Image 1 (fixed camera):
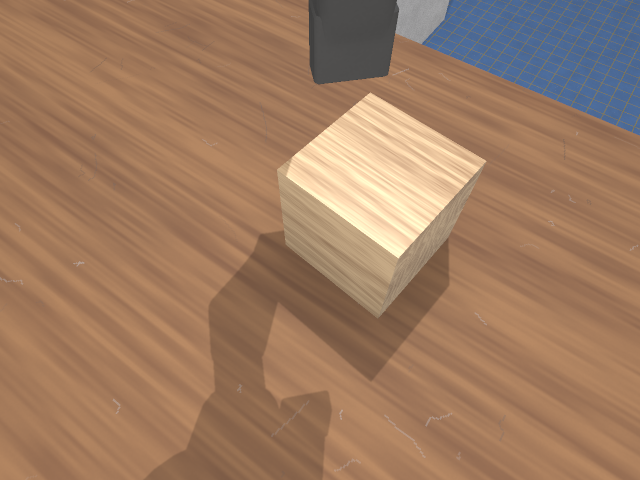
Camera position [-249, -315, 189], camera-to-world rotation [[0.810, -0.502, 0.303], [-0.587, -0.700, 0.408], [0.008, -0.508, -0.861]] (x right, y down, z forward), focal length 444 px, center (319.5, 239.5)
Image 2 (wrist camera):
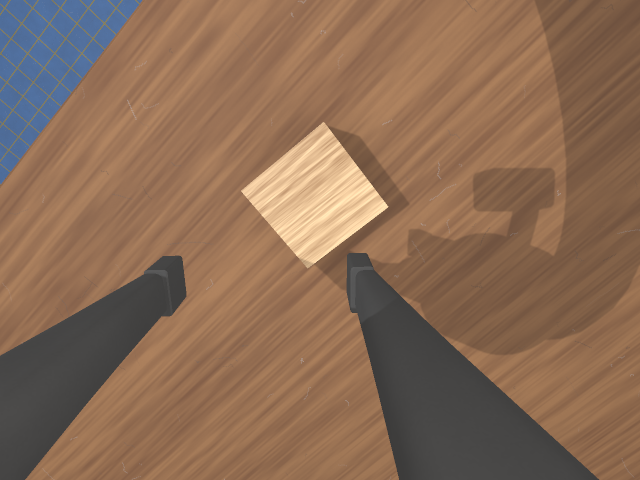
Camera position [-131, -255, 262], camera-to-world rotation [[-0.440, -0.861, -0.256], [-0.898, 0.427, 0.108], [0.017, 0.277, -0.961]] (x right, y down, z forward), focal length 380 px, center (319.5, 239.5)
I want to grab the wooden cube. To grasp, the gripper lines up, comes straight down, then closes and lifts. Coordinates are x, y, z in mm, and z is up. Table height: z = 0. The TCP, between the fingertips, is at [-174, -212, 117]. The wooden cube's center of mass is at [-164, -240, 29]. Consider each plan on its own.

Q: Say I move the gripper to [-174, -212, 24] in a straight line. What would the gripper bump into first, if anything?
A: The wooden cube

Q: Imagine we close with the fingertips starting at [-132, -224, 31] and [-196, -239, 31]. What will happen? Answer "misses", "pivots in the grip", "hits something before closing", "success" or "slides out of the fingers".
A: success

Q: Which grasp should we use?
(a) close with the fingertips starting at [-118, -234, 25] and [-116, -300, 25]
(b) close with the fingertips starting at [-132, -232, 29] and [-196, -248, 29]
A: (b)
